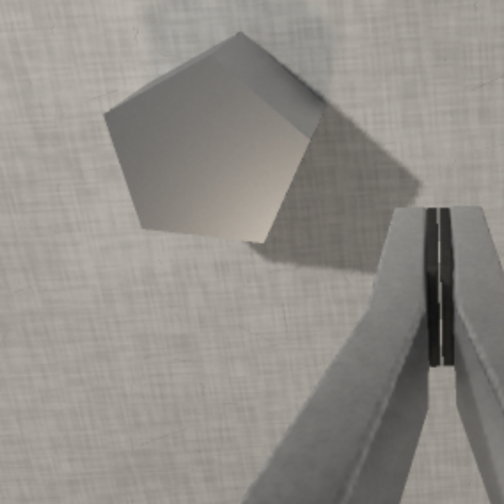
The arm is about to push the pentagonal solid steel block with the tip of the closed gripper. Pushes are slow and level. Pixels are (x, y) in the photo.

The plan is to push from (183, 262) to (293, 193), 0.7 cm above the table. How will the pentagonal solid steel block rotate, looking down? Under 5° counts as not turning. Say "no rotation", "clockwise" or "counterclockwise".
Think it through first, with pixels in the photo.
In the photo, it goes mostly right.
The center of mass is at (222, 138). Projected to the push's height, it's at (231, 127).
The push's line passes below the center of mass.
Pushing right, below the center of mass, turns it counterclockwise.
Answer: counterclockwise
